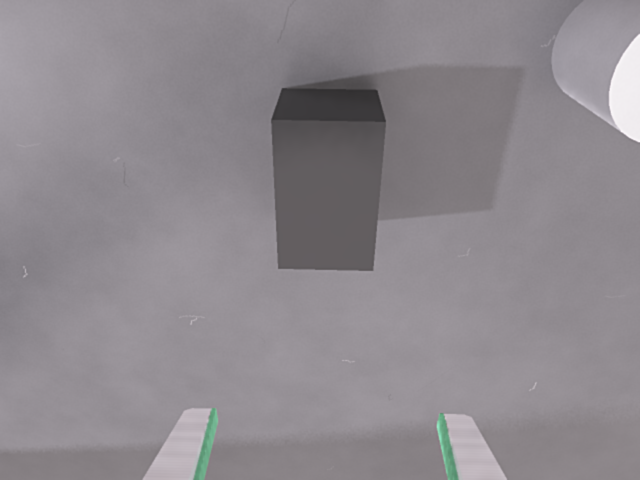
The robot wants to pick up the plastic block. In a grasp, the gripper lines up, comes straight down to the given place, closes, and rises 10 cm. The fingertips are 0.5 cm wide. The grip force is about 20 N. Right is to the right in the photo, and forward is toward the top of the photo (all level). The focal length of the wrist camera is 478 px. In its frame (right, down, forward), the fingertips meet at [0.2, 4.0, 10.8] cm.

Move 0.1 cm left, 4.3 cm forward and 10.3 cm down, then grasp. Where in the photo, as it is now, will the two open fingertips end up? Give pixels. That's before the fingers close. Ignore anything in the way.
[259, 96] and [398, 97]

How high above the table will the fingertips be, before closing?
1.9 cm

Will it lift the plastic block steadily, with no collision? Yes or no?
Yes
